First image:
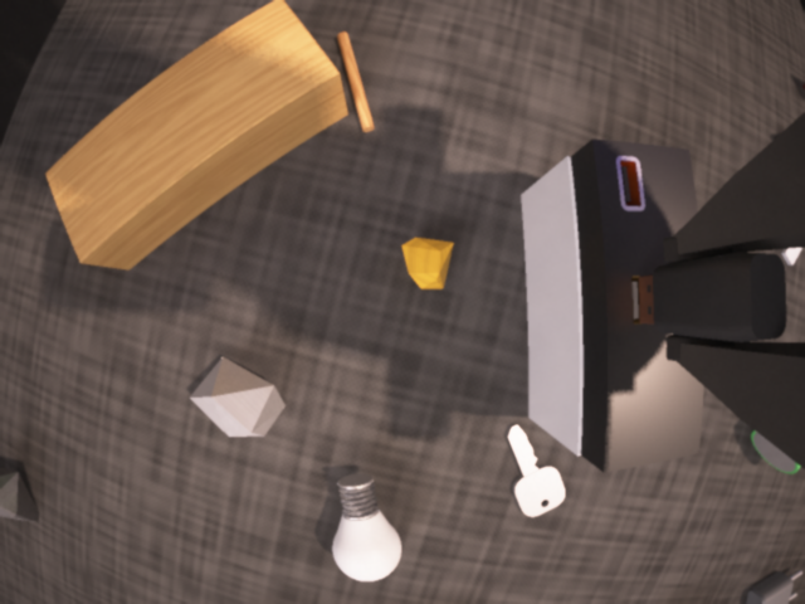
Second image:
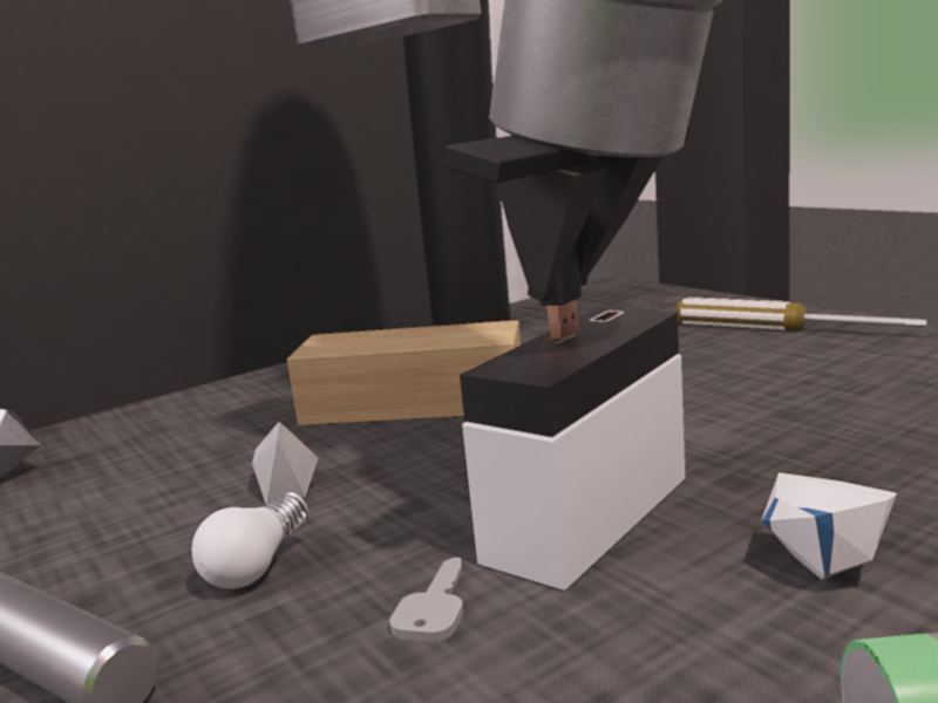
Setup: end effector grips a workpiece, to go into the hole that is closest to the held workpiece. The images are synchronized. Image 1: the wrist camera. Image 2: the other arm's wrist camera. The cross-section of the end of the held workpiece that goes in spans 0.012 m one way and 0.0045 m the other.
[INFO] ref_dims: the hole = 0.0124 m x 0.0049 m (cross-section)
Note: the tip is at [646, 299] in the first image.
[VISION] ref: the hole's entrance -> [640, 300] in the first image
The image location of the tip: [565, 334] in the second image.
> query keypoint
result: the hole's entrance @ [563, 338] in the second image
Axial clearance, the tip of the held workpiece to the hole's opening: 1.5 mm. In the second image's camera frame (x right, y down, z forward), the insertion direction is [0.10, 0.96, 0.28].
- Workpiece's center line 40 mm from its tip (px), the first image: [744, 297]
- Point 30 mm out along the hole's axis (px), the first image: [712, 298]
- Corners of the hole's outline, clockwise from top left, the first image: [631, 276], [646, 276], [648, 323], [633, 324]
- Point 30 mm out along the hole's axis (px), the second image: [556, 253]
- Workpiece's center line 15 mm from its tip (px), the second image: [560, 292]
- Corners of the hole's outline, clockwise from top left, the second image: [547, 342], [566, 333], [578, 334], [559, 344]
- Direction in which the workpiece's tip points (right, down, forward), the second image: [0.15, 0.96, 0.24]
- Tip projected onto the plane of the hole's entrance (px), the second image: [565, 338]
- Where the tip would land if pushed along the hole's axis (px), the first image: [643, 299]
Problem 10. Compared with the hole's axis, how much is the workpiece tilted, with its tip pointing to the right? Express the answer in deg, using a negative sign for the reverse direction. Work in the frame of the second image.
+3.1
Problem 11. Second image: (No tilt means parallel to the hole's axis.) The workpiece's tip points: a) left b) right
b
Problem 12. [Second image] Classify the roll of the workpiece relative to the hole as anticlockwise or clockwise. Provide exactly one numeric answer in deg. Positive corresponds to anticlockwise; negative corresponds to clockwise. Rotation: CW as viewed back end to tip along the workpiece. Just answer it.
-0.7
